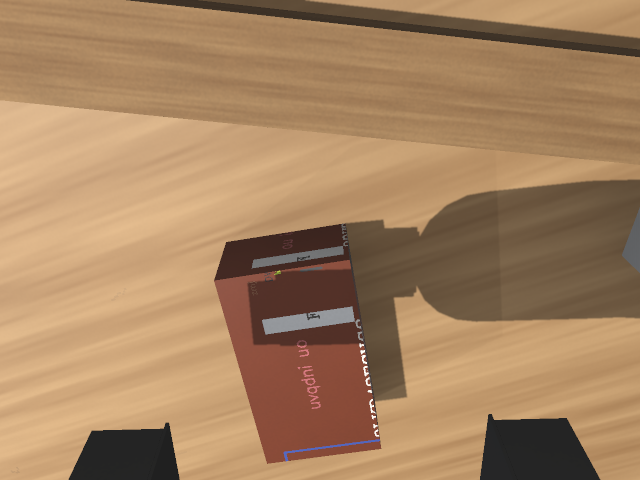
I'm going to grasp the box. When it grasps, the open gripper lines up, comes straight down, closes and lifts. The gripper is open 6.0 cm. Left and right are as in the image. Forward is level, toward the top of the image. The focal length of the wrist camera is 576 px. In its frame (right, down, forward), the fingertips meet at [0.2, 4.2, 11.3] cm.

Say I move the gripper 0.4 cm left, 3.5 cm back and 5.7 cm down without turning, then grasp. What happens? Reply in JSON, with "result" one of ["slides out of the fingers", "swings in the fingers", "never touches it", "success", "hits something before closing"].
{"result": "success"}

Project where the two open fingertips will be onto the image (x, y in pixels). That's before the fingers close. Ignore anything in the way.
[213, 399] and [407, 394]

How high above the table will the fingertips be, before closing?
1.5 cm

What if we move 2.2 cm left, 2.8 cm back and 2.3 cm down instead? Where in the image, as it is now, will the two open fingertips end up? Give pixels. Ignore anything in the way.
[121, 470] and [360, 464]

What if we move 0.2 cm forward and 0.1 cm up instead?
[173, 457] and [486, 449]

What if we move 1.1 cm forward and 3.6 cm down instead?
[203, 312] and [450, 305]

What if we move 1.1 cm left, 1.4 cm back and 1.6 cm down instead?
[149, 451] and [409, 444]

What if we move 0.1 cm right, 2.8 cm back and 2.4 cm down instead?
[213, 467] and [448, 460]
